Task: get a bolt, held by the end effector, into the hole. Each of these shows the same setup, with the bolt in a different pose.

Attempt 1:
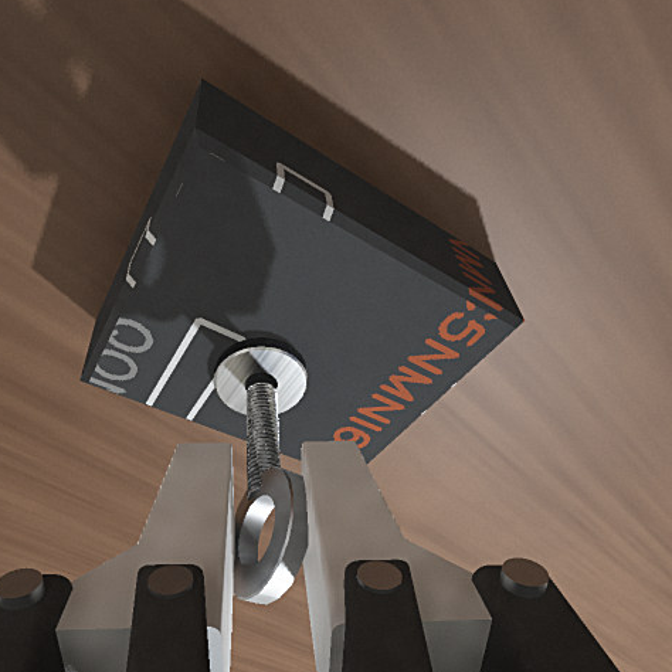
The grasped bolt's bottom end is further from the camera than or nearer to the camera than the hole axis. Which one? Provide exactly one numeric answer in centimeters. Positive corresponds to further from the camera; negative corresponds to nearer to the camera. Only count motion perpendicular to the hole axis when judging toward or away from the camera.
0.0

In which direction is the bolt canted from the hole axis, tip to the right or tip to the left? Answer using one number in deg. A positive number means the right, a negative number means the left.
0

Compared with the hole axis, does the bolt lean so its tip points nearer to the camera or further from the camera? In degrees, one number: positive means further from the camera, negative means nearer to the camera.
0
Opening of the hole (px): (261, 385)
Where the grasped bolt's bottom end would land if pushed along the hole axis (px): (261, 384)
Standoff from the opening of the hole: 0.2 cm

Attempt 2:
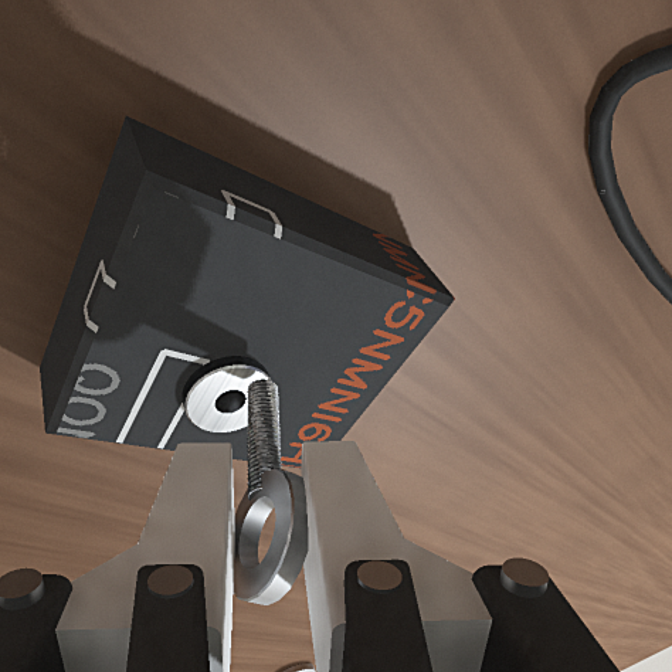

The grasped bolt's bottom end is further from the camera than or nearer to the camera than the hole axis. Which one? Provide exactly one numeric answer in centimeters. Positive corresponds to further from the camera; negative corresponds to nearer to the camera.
-0.4

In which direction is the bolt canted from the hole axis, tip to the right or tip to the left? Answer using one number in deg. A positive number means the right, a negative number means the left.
15
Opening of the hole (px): (230, 401)
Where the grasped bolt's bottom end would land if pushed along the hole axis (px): (256, 375)
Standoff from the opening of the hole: 0.4 cm
